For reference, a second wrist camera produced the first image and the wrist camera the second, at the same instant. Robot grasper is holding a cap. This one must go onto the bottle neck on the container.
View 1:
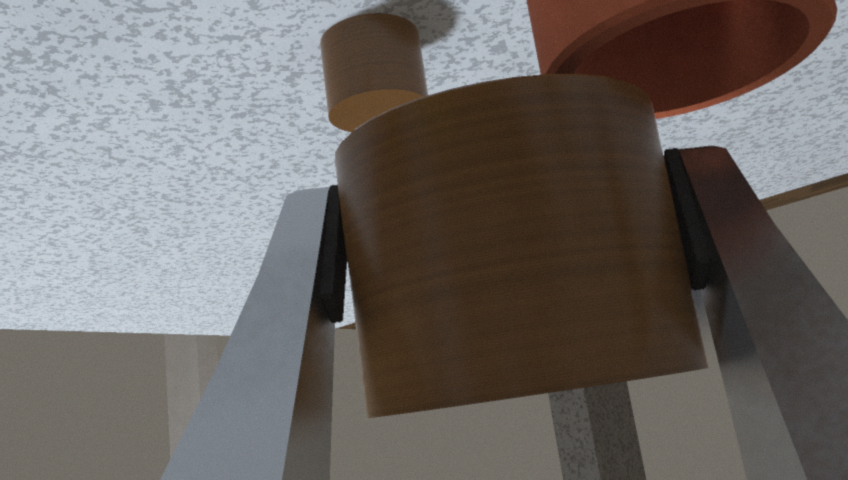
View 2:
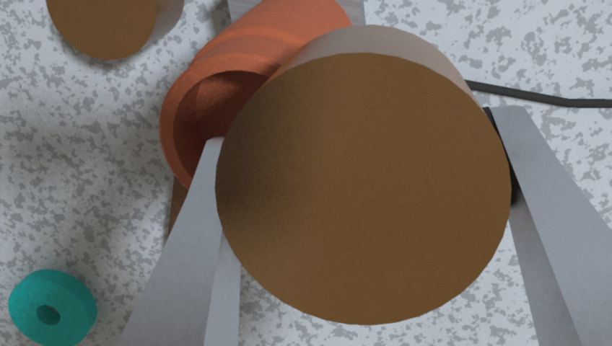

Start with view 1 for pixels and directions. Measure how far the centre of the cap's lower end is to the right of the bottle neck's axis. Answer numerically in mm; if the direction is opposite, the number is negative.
-23.1

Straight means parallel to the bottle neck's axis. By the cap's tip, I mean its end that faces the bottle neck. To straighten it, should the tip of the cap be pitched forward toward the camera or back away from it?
The tip should be pitched back away from the camera.

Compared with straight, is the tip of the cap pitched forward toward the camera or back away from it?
The tip is pitched forward toward the camera.
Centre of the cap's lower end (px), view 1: [491, 138]
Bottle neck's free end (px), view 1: [684, 64]
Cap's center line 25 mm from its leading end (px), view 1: [527, 351]
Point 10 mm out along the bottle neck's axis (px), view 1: [704, 145]
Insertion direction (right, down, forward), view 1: [-0.13, -0.96, 0.26]
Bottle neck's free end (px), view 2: [242, 140]
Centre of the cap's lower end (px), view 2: [365, 133]
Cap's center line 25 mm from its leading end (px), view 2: [359, 187]
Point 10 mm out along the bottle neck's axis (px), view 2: [229, 161]
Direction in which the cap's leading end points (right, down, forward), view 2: [0.13, -0.35, 0.93]
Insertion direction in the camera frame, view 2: [0.12, -0.41, 0.90]
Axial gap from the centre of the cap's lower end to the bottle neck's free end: 4.5 mm
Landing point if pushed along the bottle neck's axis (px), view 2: [366, 124]
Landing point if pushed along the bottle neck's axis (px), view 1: [485, 103]

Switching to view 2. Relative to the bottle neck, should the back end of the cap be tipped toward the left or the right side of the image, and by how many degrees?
Toward the right side, 2 degrees
